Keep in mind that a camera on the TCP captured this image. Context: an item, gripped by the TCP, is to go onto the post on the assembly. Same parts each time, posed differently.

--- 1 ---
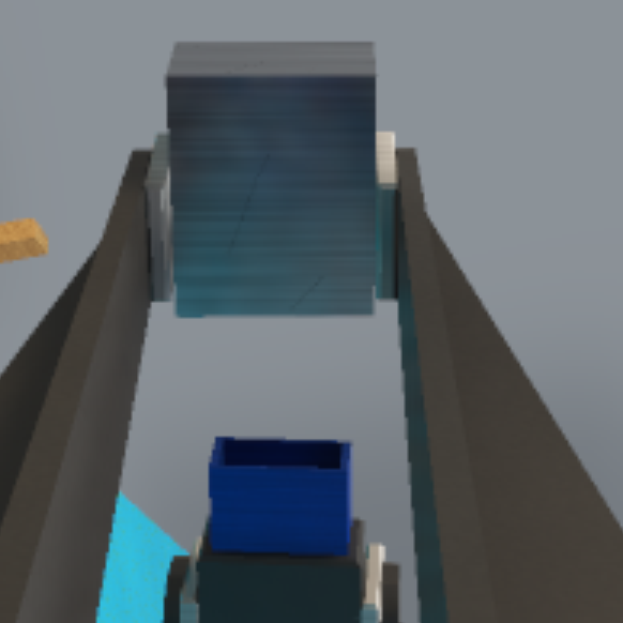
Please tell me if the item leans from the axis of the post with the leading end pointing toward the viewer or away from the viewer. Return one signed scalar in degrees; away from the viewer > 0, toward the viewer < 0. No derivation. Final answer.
0

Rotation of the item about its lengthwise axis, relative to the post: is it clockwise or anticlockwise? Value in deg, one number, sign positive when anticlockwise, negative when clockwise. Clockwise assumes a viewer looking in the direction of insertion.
4

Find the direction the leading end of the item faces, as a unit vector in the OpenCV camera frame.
[0.00, 0.93, 0.37]

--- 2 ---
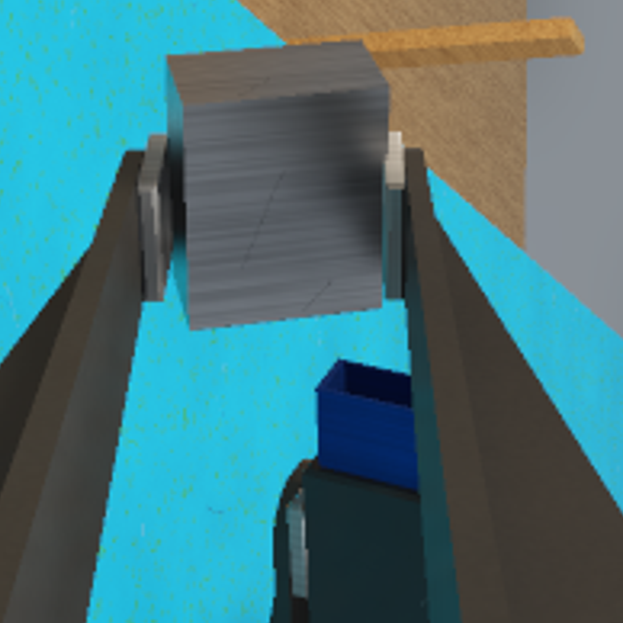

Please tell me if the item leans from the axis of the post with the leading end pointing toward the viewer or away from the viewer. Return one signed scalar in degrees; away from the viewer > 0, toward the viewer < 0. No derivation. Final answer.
1

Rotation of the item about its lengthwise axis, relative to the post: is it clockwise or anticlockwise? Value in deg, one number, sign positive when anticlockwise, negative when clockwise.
37

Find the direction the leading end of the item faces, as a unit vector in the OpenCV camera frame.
[-0.02, 0.87, 0.49]

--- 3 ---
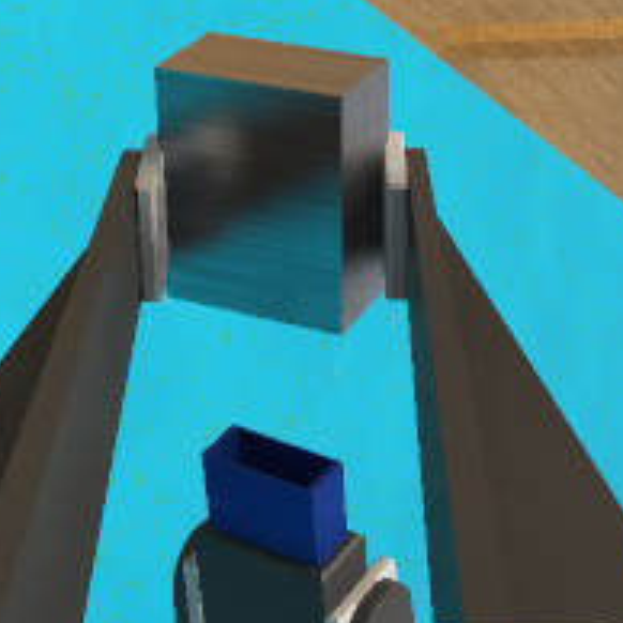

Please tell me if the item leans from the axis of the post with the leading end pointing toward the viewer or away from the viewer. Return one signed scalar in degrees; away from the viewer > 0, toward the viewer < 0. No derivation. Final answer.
-4

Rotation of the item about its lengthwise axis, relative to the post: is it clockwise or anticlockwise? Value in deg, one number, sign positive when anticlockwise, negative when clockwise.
8

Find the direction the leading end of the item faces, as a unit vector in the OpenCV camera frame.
[0.01, 0.91, 0.42]

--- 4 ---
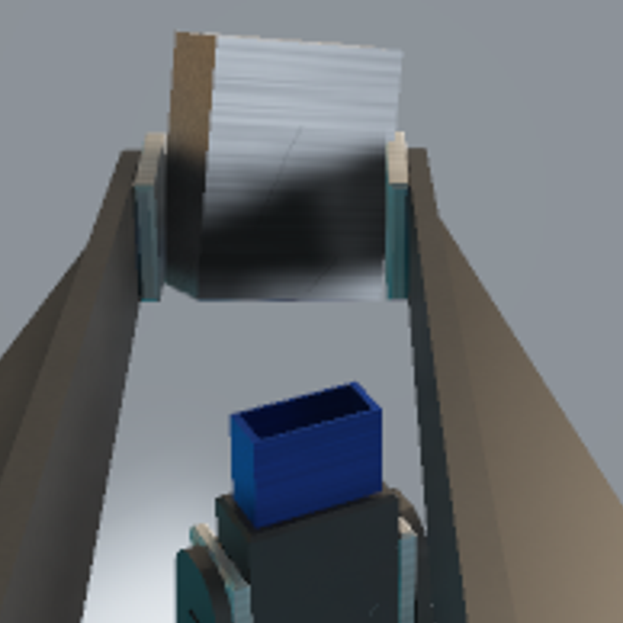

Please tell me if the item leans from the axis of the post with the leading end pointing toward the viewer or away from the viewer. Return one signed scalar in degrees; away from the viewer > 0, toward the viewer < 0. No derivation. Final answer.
-19

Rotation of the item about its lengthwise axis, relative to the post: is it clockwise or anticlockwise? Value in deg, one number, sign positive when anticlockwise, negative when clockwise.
-1

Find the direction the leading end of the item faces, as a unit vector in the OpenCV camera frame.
[-0.08, 0.99, 0.10]

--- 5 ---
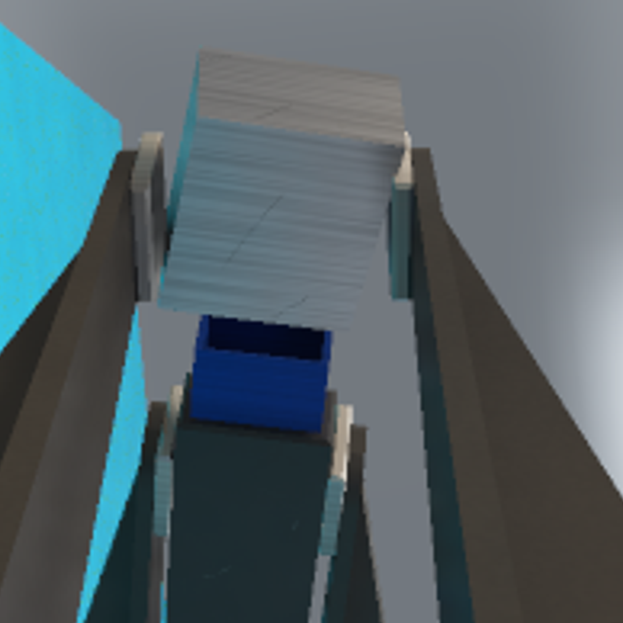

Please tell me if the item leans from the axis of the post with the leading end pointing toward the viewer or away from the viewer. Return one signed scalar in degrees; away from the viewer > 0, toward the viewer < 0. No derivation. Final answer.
3

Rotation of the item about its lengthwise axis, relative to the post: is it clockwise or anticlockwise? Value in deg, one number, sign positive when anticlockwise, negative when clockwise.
7

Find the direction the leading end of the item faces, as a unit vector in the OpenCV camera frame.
[-0.21, 0.75, 0.63]

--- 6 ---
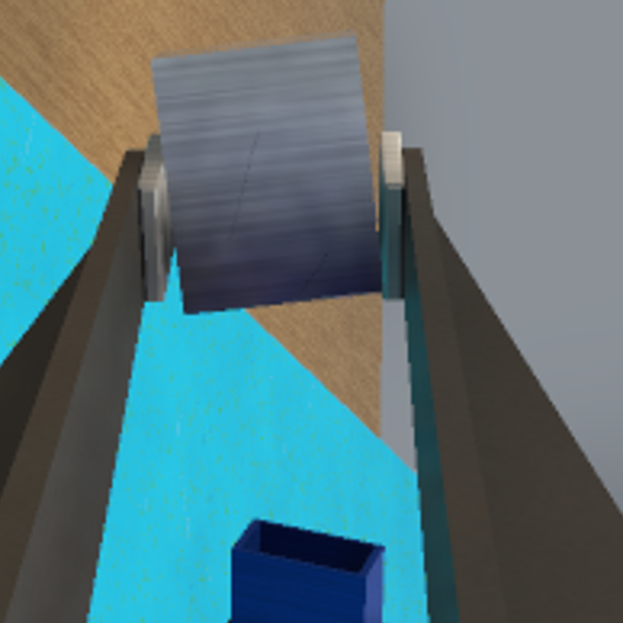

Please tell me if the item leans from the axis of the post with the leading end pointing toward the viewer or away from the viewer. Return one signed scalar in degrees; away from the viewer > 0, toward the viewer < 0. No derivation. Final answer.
-13

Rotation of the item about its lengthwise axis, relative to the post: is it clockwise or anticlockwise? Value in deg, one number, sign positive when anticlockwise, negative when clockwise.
21

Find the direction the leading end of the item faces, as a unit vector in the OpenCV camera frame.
[0.11, 0.98, 0.16]
